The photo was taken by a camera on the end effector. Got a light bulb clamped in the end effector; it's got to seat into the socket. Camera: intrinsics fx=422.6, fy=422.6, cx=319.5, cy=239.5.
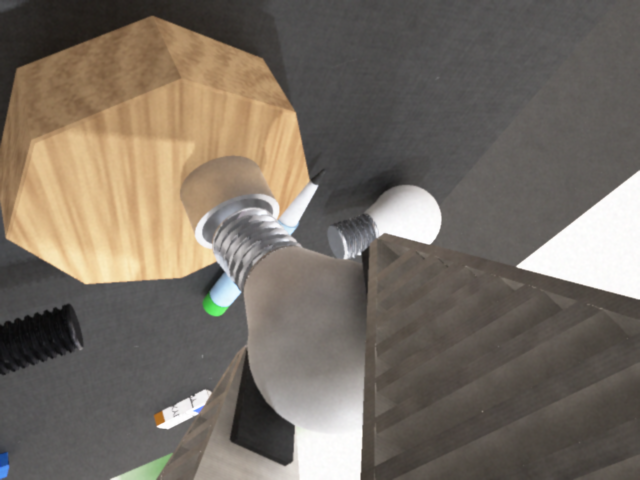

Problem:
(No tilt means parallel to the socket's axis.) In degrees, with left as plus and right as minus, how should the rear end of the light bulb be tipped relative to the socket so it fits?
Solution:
+11°
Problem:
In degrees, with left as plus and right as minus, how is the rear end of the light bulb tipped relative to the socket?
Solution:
-11°
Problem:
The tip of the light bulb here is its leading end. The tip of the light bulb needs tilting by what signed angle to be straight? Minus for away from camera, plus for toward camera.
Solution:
+16°
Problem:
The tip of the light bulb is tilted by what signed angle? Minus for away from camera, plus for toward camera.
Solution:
-16°
